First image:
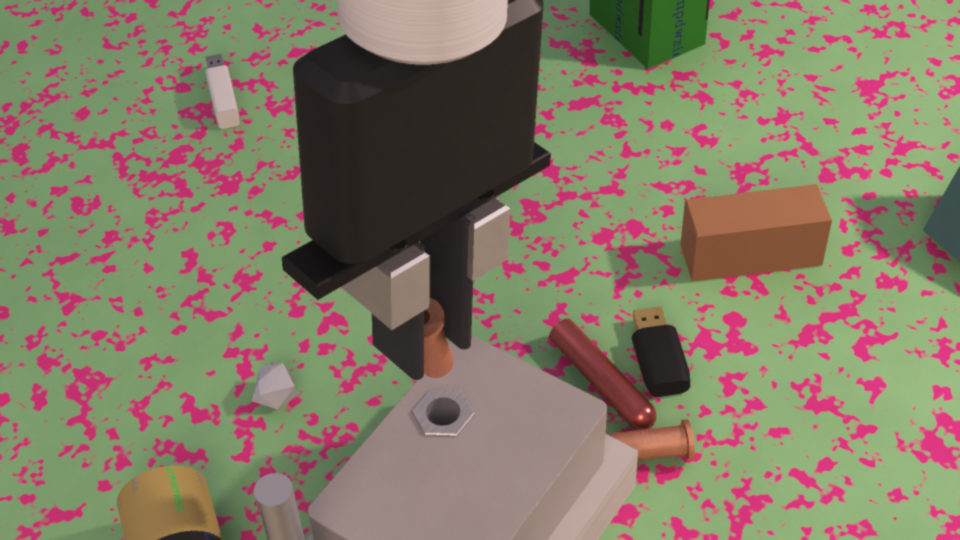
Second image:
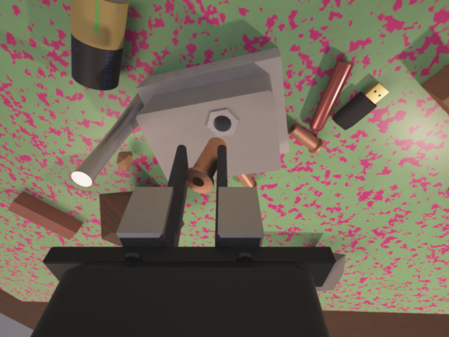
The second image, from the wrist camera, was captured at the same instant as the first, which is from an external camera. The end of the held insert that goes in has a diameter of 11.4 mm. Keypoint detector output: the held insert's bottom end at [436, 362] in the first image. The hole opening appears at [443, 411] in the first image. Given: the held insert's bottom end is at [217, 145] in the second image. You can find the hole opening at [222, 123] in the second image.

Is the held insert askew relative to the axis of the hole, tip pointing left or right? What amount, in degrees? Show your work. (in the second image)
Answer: Tip at [217, 145]
30 mm back along its center line: [198, 181]
If it were straight, that would be at [209, 181]
The difference has a component of 11.5 px left
At about 2.09 px/mm, that's 11.5 / 2.09 = 5.5 mm
Its rear end leans asin(5.5 / 30) = 11° that way, so its tip points right
Answer: 11° right
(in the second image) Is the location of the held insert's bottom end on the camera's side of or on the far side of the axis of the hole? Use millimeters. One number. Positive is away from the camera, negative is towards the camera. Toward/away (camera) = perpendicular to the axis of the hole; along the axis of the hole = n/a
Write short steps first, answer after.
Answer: The second image: tip at [217, 145], hole at [222, 123]
The first image: tip at [436, 362], hole at [443, 411]
Let g be the gap along the axis, d the offset away from the second image's camera, and s the offset to the right in the second image
s ≈ -0.2 mm
In the second image it looks 12.6 mm out along the axis: 0.5 g + 0.86 d = 12.6
In the first image it looks 16.3 mm out along the axis: 0.59 g - 0.72 d + 0.36 s = 16.3
Solving: g = 26.7 mm, d = -0.9 mm
Answer: -0.9
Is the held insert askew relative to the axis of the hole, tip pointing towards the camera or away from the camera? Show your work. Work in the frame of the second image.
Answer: Tip at [217, 145]
30 mm back along its center line: [198, 181]
If it were straight, that would be at [209, 181]
The difference has a component of 3.3 px away from the camera
At about 1.49 px/mm, that's 3.3 / 1.49 = 2.2 mm
Its rear end leans asin(2.2 / 30) = 4° that way, so its tip points towards the camera
Answer: Towards
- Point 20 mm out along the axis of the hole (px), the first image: [439, 376]
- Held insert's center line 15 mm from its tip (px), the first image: [428, 341]
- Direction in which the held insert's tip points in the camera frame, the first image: [0.15, 0.53, 0.84]
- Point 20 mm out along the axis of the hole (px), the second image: [218, 140]
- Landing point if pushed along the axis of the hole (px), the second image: [222, 122]
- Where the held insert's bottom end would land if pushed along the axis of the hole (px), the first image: [441, 409]
